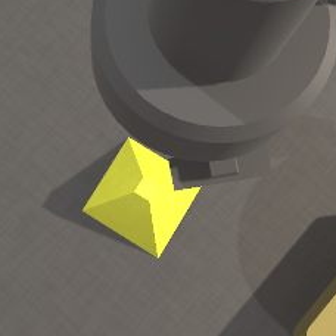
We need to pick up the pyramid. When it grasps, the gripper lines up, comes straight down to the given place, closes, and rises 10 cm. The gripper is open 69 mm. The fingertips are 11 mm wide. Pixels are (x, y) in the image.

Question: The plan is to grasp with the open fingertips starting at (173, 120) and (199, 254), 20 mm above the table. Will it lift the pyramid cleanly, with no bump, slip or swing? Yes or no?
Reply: No
